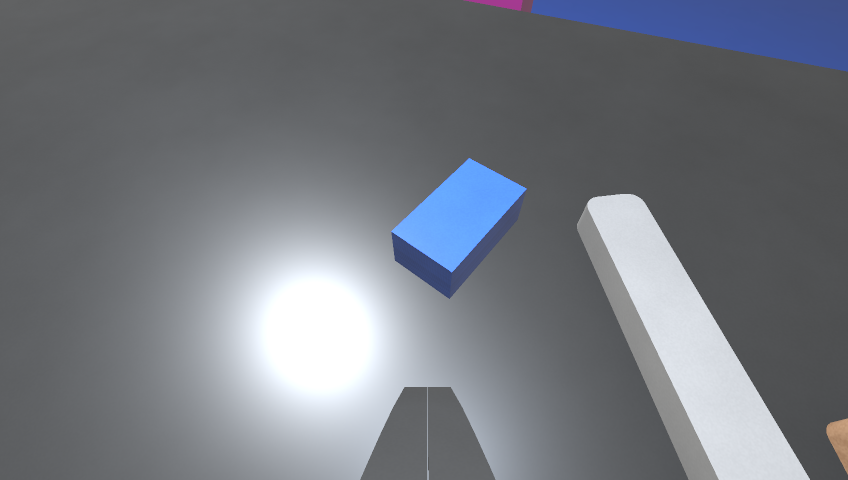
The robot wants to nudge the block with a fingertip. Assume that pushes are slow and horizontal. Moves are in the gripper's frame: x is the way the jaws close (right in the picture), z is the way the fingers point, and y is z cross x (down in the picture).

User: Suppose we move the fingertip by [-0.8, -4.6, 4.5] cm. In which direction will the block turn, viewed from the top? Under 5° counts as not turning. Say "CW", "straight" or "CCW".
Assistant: CW

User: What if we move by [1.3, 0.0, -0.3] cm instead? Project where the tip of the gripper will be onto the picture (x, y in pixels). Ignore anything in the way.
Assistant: [468, 401]
